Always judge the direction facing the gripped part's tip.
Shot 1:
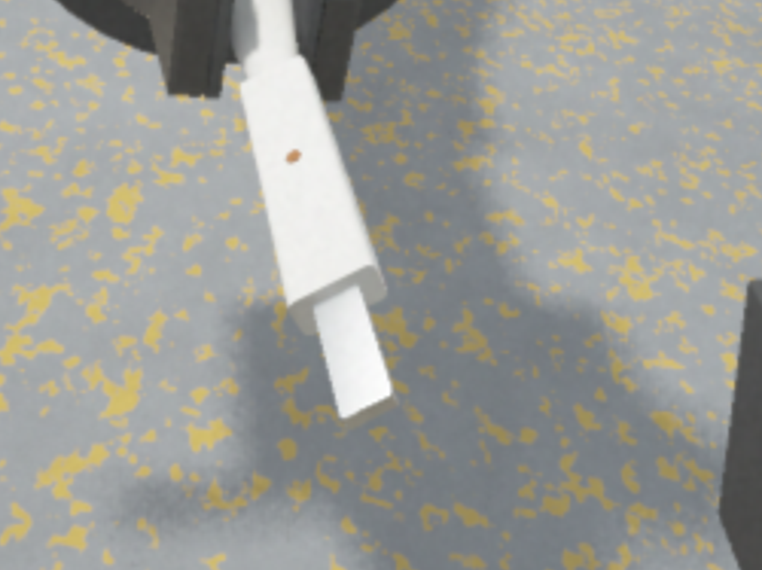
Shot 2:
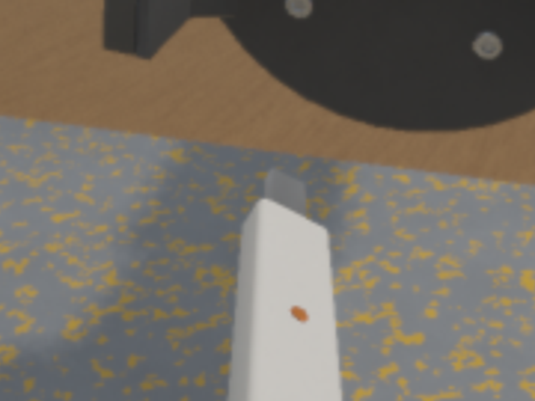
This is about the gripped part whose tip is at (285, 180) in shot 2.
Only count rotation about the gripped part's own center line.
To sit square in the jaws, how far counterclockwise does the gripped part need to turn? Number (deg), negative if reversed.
-31
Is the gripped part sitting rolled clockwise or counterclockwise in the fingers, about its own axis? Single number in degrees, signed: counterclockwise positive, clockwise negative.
31
